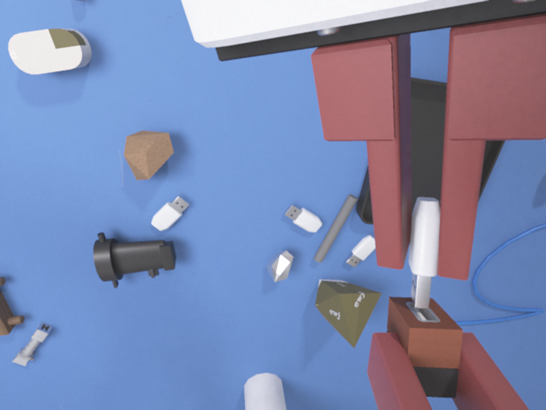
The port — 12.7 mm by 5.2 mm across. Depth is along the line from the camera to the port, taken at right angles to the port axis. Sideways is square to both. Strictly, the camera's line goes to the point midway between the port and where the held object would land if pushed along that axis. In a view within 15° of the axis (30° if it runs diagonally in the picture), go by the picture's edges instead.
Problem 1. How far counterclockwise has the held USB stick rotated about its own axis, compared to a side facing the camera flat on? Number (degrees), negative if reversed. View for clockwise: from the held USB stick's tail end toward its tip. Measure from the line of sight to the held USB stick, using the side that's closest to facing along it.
9
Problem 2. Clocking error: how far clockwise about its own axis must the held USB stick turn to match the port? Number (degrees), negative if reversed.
-13
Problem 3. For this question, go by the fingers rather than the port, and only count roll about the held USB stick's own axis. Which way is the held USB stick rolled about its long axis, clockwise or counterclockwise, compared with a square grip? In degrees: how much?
Counterclockwise, 13°
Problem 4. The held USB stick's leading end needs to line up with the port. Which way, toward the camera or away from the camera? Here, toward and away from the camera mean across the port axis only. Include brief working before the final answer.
Tip at [419, 301], port at [422, 311]
Gap along the axis ≈ 1.9 mm
Pushed straight in, it lands at [419, 306]
Its miss has a component of 4.5 px away from the camera
Scale that way ≈ 1.15 px/mm
Offset = 4.5 / 1.15 = 3.9 mm
Final answer: Toward
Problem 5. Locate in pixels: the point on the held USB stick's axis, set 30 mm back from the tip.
[426, 218]
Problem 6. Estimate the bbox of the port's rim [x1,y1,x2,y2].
[408, 303, 437, 320]
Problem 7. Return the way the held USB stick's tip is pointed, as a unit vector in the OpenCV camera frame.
[-0.01, 0.99, 0.16]
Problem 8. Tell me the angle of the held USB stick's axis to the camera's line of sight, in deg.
68°
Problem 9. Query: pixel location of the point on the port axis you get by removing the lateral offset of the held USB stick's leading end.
[422, 306]
